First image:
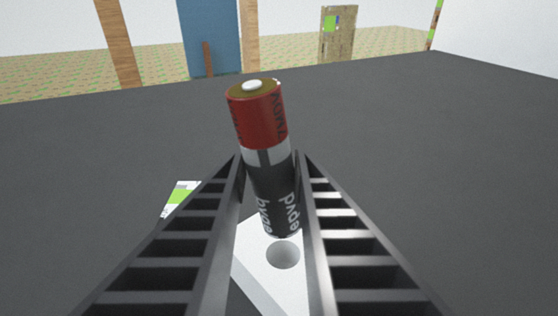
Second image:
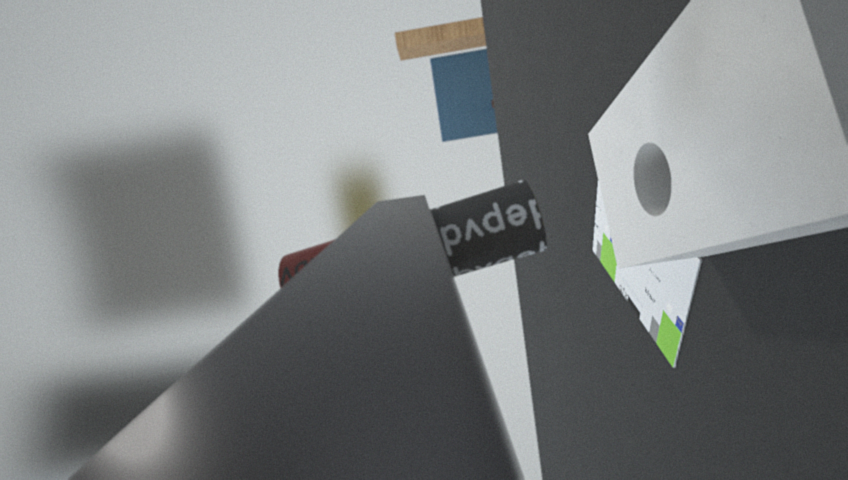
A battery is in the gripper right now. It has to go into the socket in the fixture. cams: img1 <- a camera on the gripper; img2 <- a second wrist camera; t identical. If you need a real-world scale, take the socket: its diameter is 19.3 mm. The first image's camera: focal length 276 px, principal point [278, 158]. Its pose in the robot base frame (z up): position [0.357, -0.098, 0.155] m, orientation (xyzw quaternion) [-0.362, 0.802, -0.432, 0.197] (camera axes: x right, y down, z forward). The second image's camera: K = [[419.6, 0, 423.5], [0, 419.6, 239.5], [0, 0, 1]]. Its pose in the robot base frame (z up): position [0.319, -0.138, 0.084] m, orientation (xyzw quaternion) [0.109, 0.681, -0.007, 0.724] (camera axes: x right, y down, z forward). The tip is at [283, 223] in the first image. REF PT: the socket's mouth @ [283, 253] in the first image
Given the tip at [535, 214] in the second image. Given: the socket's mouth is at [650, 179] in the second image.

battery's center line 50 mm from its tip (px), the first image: [261, 127]
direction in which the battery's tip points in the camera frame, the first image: [0.16, 0.81, 0.56]
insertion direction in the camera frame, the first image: [0.00, 0.84, 0.55]
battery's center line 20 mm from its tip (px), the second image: [458, 238]
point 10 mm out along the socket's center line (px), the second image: [612, 185]
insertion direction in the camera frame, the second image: [0.99, -0.15, -0.05]
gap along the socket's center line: 32.2 mm
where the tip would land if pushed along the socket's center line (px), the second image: [667, 194]
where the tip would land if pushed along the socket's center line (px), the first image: [282, 267]

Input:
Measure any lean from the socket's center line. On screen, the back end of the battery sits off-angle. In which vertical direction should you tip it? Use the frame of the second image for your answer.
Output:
Up

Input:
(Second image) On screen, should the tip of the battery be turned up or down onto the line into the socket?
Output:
down

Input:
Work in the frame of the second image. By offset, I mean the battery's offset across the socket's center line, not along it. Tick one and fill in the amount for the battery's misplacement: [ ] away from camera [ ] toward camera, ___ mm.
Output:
Toward camera, 7.0 mm

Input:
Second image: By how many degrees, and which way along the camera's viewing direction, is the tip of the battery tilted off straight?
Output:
3° toward the camera

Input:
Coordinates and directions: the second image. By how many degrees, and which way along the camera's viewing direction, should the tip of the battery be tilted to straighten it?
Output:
3° away from the camera
